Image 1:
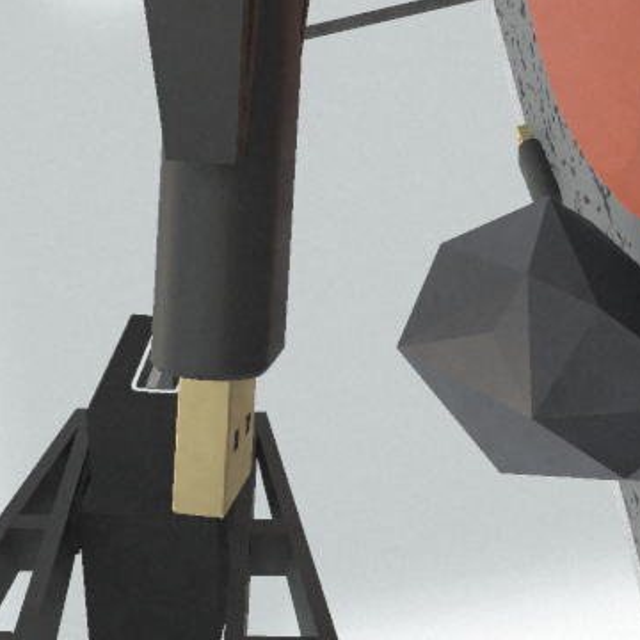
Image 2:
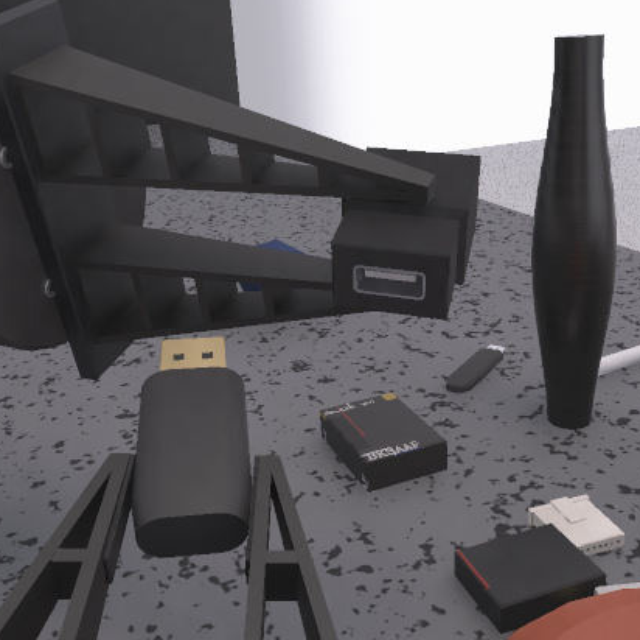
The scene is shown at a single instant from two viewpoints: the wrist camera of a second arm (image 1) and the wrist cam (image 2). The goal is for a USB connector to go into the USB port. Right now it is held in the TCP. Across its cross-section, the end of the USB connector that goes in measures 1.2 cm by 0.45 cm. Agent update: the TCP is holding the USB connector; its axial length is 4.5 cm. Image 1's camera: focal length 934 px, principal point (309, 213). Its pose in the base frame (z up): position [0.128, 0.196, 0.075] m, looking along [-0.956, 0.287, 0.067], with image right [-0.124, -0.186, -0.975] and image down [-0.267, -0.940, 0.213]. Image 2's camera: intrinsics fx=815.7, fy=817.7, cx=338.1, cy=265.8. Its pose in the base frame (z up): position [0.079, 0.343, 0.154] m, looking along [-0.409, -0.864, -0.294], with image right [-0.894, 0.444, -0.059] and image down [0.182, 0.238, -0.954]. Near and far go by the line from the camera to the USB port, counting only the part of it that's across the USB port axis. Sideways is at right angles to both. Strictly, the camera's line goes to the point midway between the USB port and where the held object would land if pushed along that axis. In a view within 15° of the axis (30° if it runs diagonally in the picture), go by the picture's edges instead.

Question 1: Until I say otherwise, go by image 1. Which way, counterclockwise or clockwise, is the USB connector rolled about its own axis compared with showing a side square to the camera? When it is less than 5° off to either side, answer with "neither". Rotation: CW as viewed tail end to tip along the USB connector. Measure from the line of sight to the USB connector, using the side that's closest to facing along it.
clockwise
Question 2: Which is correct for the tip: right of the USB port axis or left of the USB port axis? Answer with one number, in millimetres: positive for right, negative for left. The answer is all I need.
4.8
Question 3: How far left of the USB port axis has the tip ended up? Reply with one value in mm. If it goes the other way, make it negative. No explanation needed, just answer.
-4.8
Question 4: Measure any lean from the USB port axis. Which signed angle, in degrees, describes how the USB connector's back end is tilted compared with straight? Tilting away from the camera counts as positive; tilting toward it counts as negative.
+22°
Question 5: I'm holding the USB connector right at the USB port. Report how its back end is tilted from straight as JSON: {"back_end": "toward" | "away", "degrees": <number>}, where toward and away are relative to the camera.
{"back_end": "away", "degrees": 22}
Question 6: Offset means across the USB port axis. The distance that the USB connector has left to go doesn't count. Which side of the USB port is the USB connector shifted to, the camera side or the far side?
The camera side, 37.8 mm.
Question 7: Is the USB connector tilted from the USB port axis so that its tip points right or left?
left
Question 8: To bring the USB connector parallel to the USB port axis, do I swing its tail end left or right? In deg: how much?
left, 4°
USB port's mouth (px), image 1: (165, 360)
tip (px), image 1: (214, 491)
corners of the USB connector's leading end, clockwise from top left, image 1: (205, 468), (251, 472), (224, 519), (171, 513)
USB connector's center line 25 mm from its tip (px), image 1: (229, 212)
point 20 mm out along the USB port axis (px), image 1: (161, 222)
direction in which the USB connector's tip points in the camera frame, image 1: [-0.06, 1.00, 0.05]
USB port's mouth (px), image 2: (389, 282)
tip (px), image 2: (193, 346)
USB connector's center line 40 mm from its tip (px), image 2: (192, 509)
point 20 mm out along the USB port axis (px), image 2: (366, 348)
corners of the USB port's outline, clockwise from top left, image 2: (355, 267), (423, 274), (422, 297), (356, 289)
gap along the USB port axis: 11.6 mm
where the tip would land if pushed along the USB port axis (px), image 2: (215, 311)
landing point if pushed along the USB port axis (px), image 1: (214, 587)
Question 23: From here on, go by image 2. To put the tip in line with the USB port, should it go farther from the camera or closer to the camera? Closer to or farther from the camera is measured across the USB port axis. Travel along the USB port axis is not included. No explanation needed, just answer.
closer
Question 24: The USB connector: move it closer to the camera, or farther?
Closer
